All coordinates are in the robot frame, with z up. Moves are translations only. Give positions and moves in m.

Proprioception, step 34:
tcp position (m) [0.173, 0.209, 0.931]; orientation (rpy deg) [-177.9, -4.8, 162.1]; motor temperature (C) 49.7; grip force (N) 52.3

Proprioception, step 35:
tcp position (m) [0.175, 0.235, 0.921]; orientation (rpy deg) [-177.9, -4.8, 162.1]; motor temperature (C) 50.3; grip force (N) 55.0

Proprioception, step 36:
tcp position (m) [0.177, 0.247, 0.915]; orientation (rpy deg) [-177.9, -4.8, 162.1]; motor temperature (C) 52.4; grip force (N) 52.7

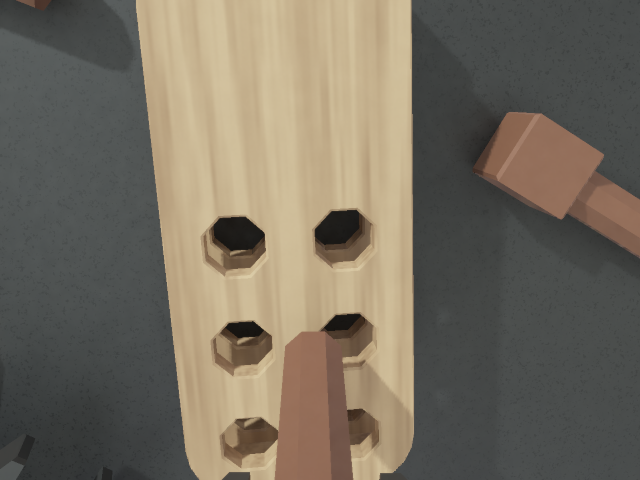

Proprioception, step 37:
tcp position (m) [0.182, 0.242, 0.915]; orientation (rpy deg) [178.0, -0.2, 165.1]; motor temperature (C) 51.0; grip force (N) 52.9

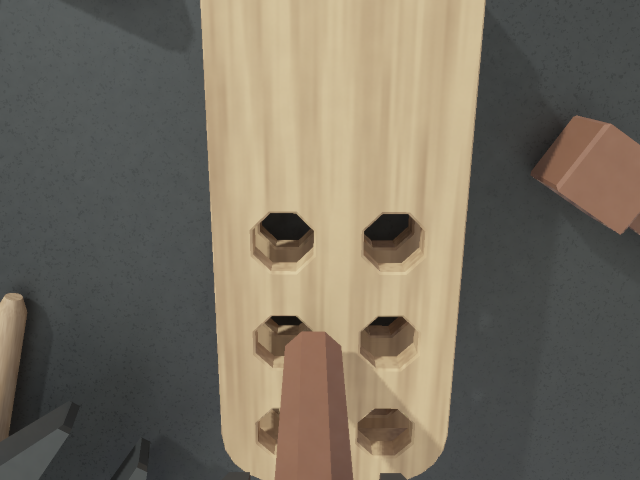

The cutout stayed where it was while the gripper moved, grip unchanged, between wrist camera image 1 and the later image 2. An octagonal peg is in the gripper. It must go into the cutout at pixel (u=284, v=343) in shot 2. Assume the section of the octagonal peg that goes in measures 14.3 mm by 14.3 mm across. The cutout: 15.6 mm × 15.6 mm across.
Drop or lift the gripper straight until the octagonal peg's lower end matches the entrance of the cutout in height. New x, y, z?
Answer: [0.182, 0.242, 0.907]
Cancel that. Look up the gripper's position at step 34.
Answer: [0.173, 0.209, 0.931]
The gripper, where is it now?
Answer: [0.182, 0.242, 0.915]
